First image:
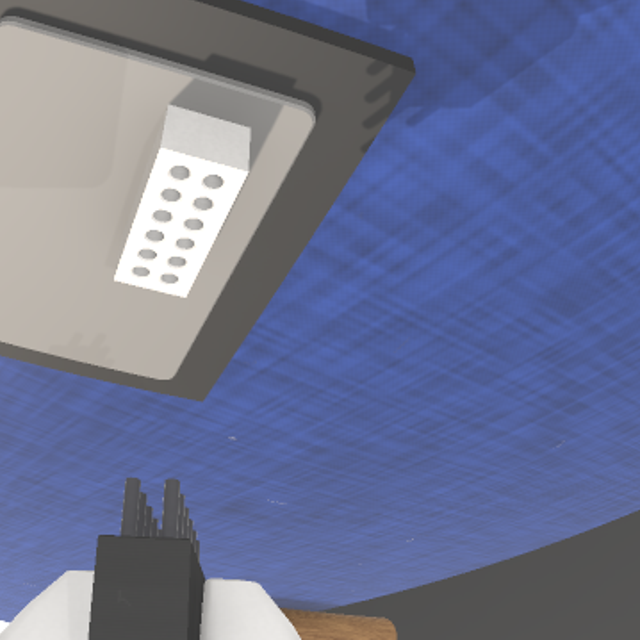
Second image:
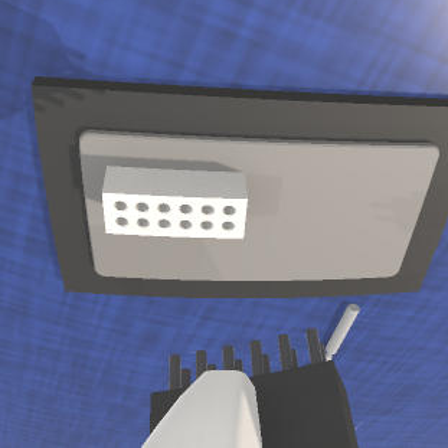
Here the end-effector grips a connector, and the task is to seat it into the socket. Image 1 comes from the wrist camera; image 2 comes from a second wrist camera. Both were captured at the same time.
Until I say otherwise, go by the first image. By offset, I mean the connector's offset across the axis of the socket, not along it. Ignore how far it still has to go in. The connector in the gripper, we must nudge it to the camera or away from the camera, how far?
To the camera, 14.0 mm.
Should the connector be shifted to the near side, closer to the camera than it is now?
Yes
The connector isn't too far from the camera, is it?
Yes, it is.
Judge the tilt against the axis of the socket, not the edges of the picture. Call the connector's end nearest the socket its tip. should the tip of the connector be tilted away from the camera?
no
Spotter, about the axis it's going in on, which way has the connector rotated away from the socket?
Counterclockwise
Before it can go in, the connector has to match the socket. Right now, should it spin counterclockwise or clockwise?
clockwise
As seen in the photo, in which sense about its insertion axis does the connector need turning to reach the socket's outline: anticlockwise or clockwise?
clockwise
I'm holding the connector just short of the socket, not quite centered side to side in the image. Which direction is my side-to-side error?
Rightward.
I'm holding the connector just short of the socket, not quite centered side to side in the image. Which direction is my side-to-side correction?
Leftward.
